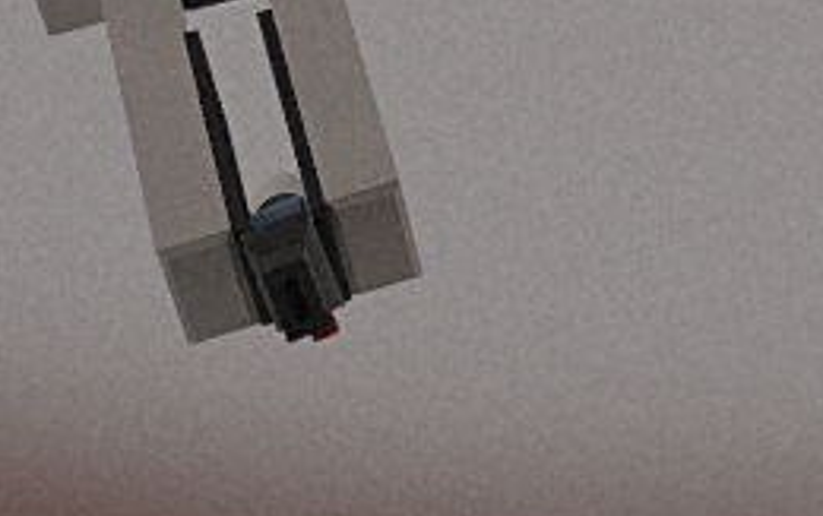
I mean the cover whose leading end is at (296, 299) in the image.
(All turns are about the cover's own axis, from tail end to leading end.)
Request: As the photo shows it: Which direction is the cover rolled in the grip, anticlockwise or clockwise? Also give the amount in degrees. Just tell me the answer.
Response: anticlockwise, 5.9°

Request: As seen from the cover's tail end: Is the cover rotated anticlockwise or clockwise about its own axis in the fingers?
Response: clockwise
